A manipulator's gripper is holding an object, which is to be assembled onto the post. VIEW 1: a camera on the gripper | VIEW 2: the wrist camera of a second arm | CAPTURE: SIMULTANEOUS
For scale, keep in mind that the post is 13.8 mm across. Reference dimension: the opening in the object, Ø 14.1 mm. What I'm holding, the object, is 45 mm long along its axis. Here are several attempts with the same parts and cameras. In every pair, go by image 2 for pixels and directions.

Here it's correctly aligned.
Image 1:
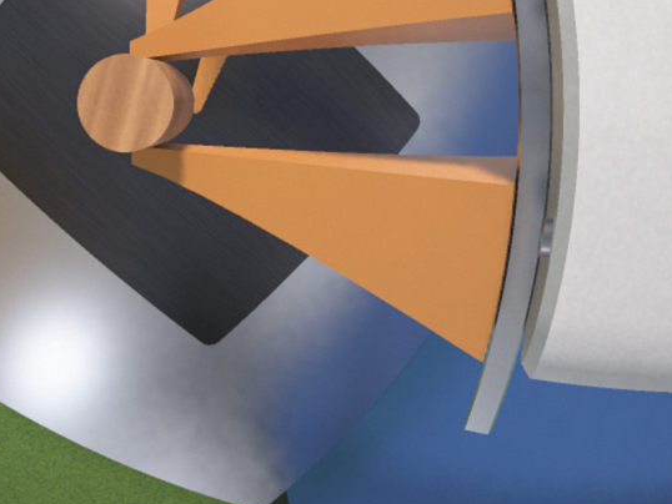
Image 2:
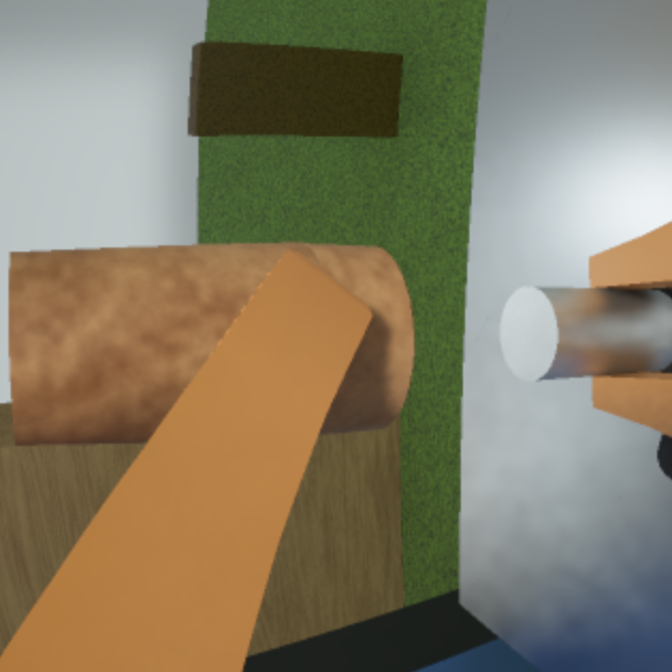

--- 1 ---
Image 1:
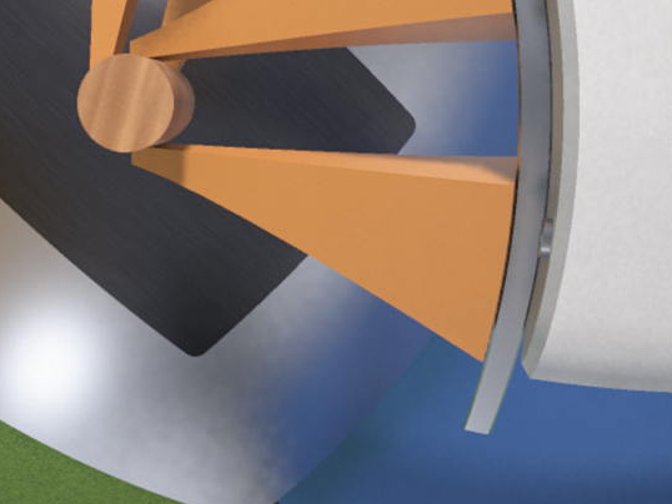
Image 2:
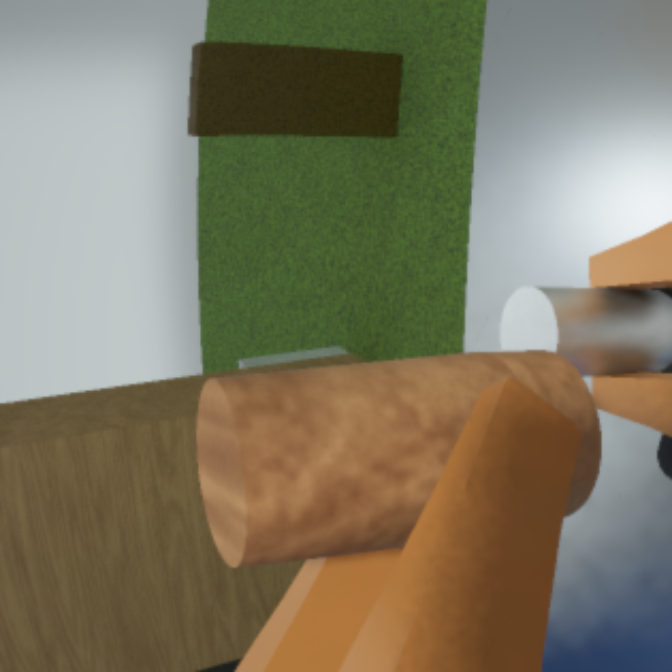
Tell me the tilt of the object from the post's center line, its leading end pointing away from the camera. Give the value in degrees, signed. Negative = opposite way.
0.0
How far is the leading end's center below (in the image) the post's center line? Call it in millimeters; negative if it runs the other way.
14.3
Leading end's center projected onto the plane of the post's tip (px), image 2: [563, 432]

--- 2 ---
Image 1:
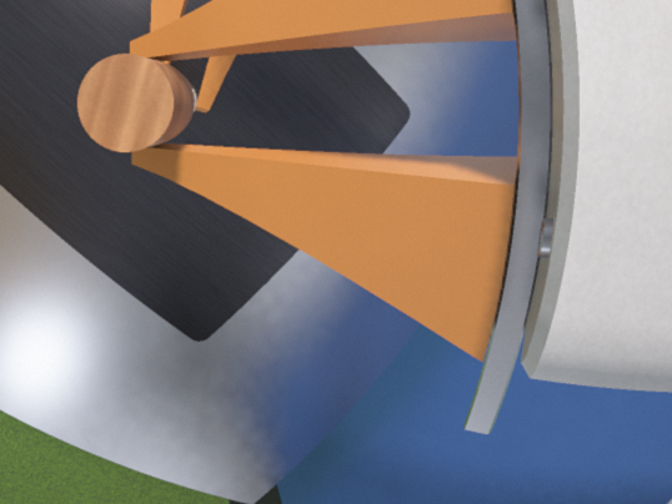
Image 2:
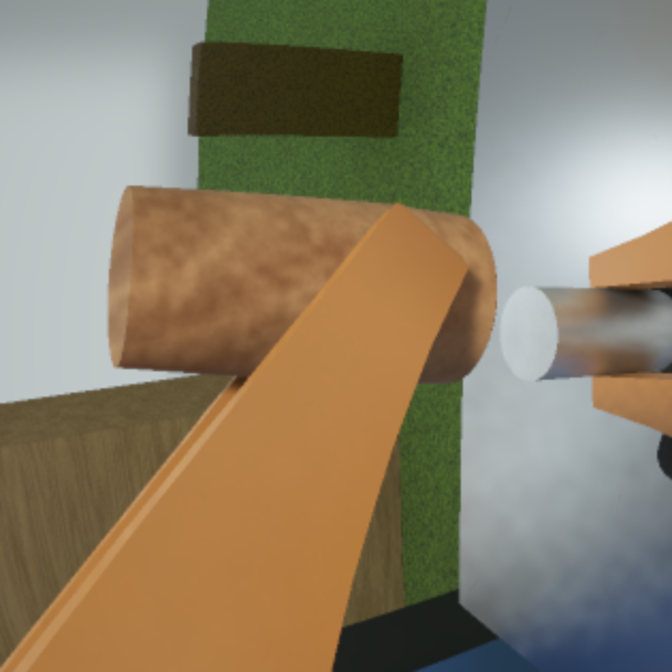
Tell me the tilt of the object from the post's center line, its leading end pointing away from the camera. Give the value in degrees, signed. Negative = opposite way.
0.4
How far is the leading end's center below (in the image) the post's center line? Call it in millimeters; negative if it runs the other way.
-5.0
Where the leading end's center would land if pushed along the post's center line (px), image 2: [520, 299]

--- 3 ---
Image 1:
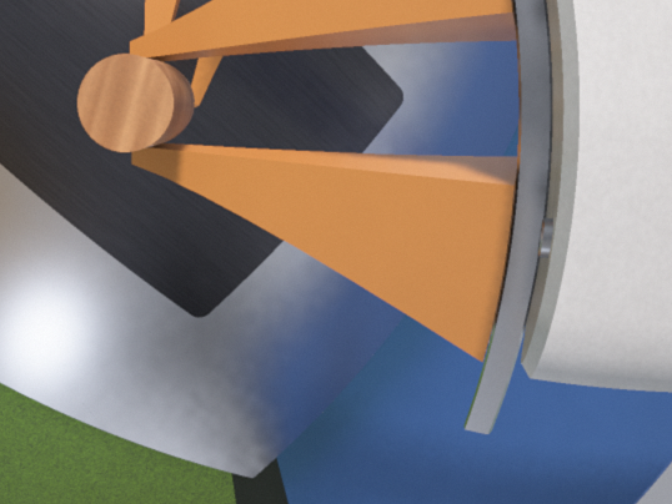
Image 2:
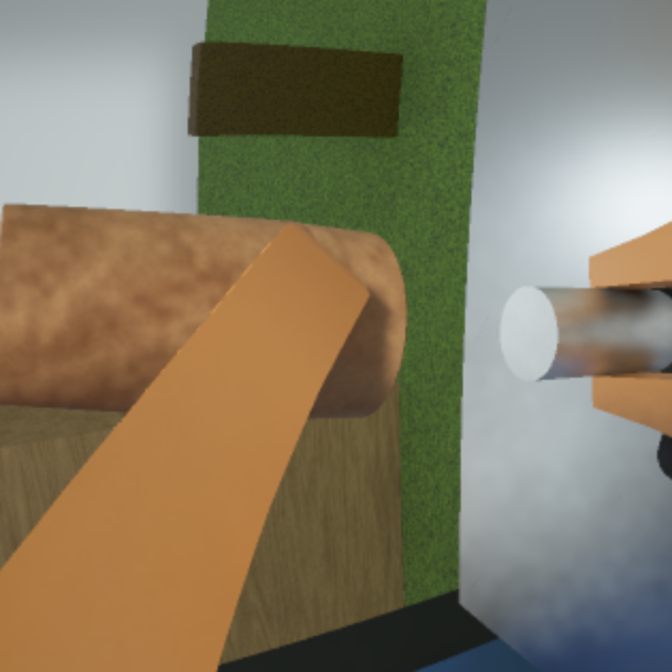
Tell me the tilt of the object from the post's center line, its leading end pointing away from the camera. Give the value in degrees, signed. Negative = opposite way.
3.4
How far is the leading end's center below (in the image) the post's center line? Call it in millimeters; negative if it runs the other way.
-1.6
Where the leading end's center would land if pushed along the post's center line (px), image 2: [528, 322]

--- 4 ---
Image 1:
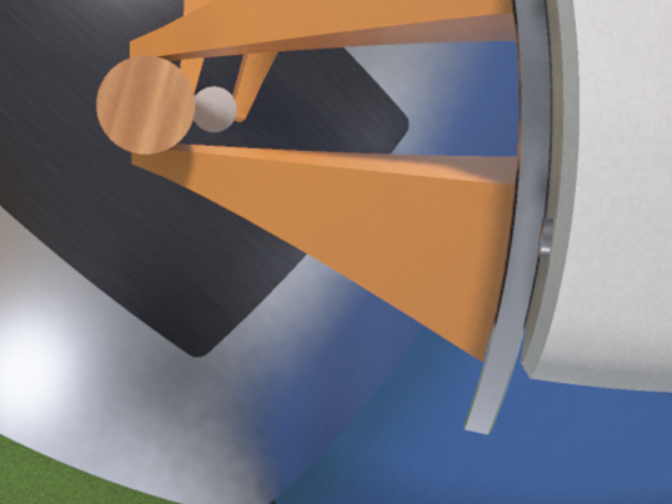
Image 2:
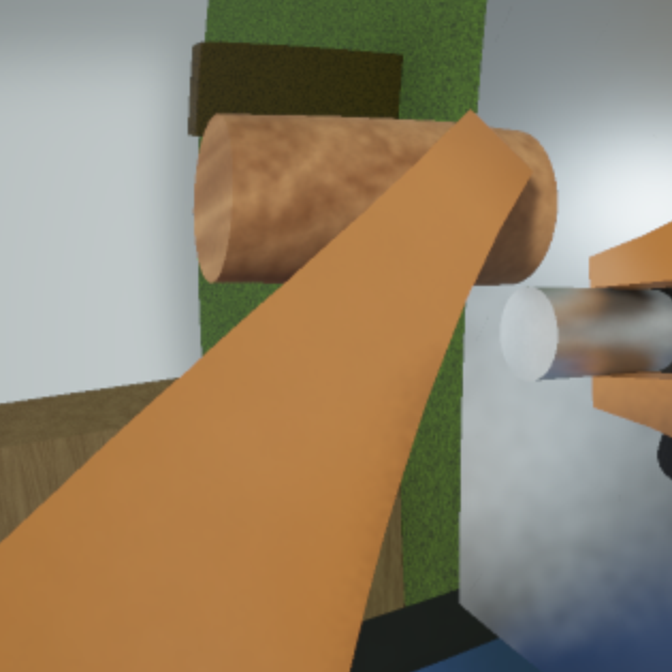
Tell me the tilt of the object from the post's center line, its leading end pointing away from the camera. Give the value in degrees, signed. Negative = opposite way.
-0.1
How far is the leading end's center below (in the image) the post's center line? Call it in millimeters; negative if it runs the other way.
-18.4
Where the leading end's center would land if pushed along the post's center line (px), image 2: [513, 207]

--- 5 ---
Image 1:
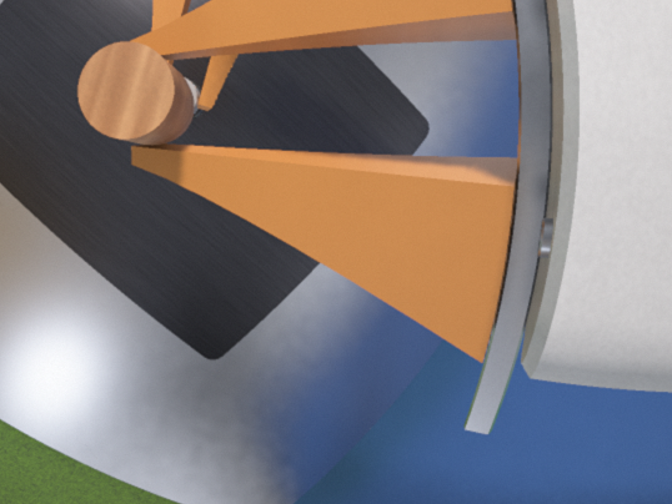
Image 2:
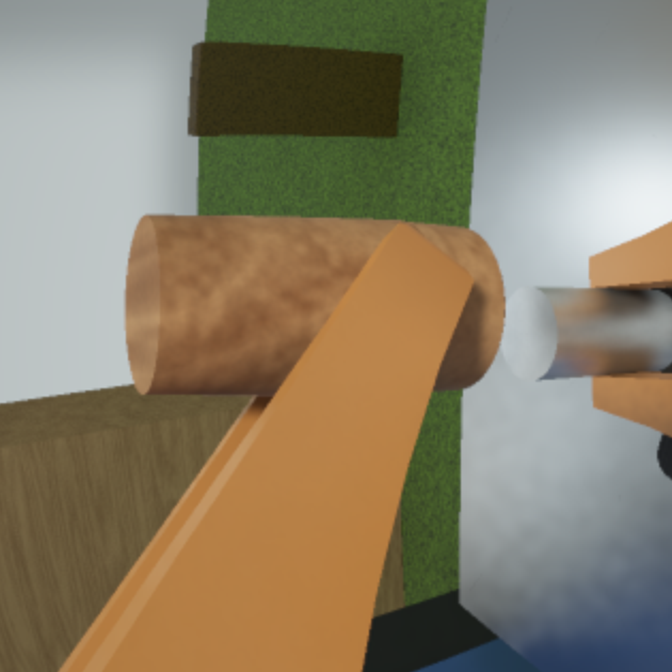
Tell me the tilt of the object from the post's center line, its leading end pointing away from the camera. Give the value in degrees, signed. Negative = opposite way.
3.2
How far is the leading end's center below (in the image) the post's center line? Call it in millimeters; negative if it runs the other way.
-3.8
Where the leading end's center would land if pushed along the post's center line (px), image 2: [509, 308]
